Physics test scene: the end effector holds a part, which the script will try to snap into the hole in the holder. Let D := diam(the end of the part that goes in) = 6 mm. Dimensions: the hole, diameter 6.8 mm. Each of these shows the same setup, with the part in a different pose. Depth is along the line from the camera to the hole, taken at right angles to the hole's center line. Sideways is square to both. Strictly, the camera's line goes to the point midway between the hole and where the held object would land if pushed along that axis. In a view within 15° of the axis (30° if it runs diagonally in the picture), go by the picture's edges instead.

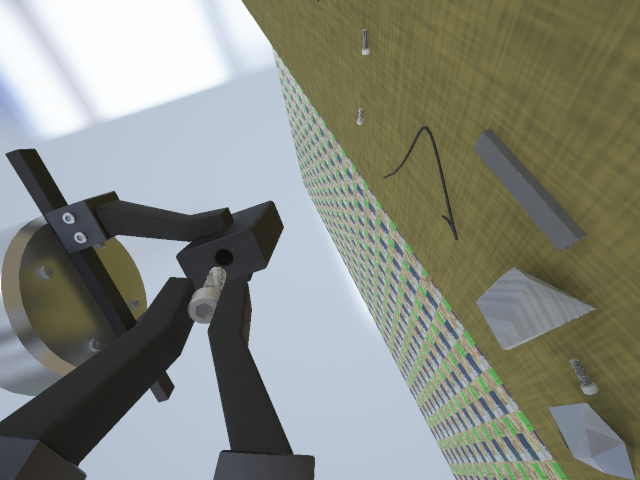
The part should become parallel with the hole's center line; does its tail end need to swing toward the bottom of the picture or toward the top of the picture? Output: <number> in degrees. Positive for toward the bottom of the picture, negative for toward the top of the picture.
-1
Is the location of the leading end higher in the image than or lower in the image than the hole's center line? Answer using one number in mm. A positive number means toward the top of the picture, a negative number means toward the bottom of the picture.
-1.6
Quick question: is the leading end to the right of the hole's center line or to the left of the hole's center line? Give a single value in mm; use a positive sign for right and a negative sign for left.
0.9
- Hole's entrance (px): (223, 258)
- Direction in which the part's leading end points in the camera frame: [-0.13, -0.34, 0.93]

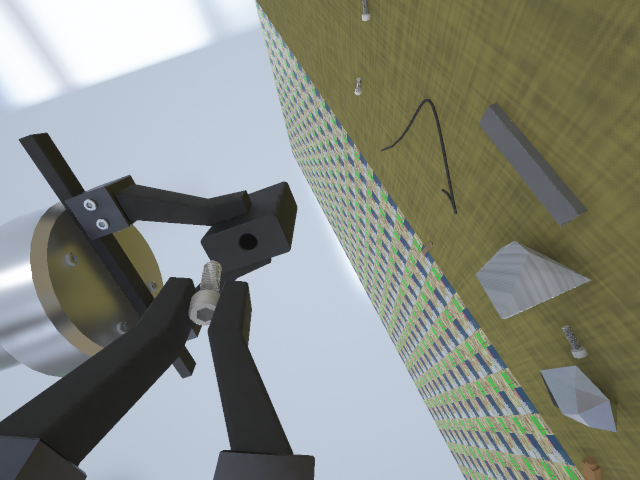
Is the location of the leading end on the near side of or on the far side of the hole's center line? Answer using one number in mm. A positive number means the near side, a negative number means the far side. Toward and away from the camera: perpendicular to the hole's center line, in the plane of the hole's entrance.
-6.8
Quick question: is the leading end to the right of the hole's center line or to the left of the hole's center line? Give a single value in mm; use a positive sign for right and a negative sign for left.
-7.0
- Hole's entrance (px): (248, 242)
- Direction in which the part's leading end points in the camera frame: [-0.19, -0.49, 0.85]

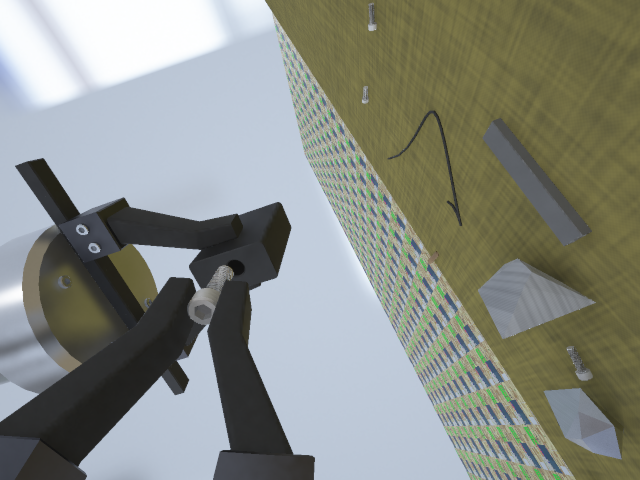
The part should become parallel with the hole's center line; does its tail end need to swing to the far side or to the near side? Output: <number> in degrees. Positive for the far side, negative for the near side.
3
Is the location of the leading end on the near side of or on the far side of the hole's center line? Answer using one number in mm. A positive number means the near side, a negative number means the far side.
4.1
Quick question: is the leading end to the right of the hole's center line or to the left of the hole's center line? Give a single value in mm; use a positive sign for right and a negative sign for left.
-2.4
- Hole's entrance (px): (235, 268)
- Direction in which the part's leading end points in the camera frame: [-0.01, -0.37, 0.93]

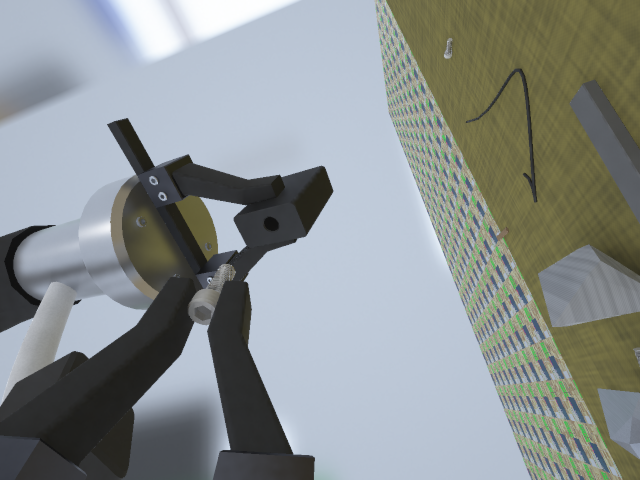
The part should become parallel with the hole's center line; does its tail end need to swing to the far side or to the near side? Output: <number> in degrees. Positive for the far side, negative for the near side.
14
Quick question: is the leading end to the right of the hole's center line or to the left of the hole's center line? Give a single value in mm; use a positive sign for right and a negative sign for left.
-1.2
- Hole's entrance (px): (270, 224)
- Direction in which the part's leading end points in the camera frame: [0.03, -0.41, 0.91]

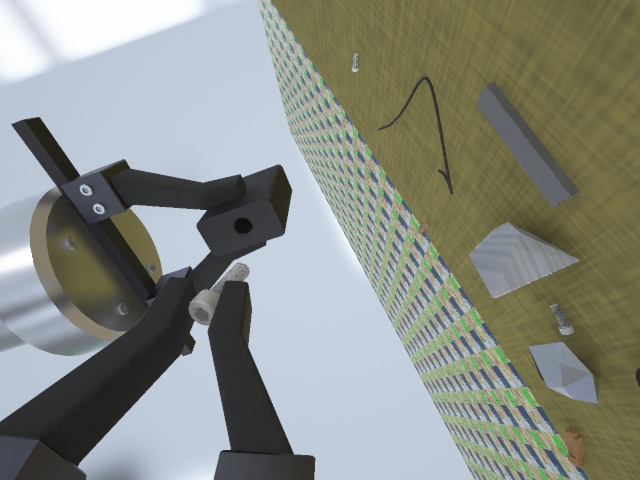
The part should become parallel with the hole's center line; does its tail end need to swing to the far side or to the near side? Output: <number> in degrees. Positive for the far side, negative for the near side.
-8
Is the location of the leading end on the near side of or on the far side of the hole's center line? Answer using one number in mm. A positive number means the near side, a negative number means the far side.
-4.1
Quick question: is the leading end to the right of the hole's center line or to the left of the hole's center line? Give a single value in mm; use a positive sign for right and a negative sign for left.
5.5
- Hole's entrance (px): (242, 226)
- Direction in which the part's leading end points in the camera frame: [0.29, -0.46, 0.84]

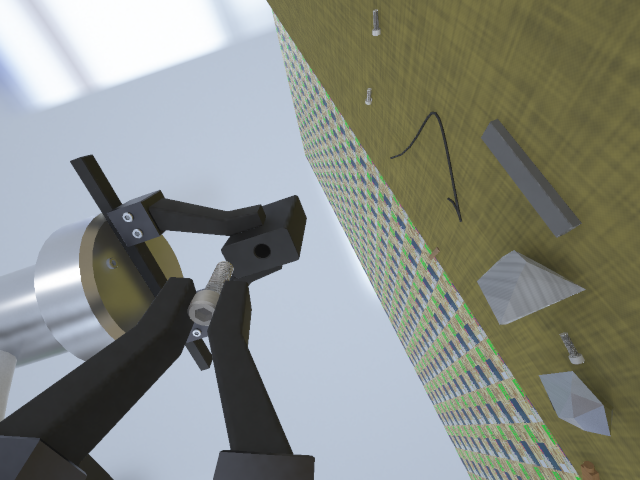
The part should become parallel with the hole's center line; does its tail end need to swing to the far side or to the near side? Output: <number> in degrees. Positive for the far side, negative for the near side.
-3
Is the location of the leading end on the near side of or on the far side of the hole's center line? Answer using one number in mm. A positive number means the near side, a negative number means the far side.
4.1
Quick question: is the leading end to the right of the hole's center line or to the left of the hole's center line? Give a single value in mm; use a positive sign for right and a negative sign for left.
-9.7
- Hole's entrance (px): (262, 251)
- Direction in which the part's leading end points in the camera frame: [0.00, -0.48, 0.88]

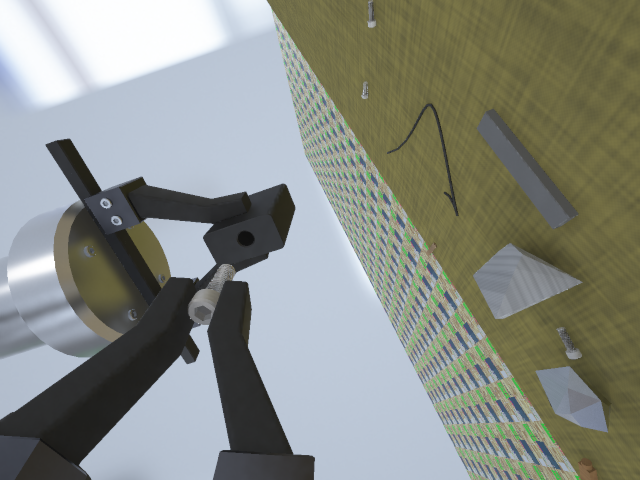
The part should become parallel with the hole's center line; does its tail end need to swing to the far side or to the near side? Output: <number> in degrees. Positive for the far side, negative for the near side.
0
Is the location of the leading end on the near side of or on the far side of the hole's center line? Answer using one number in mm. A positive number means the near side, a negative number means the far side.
0.0
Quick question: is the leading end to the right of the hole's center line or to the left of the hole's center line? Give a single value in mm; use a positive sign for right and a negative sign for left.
0.0
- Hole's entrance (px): (245, 239)
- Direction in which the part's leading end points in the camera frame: [0.03, -0.41, 0.91]

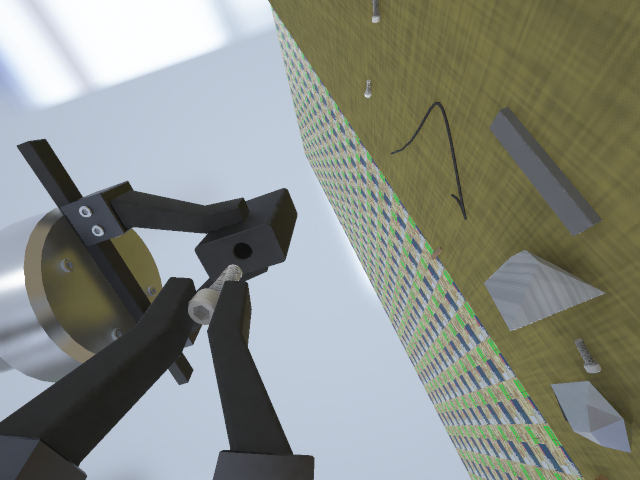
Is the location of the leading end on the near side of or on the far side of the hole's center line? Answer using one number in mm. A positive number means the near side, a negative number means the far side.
-1.8
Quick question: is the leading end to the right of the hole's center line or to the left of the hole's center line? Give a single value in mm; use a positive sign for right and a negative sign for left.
0.9
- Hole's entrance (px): (242, 251)
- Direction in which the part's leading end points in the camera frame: [0.15, -0.40, 0.90]
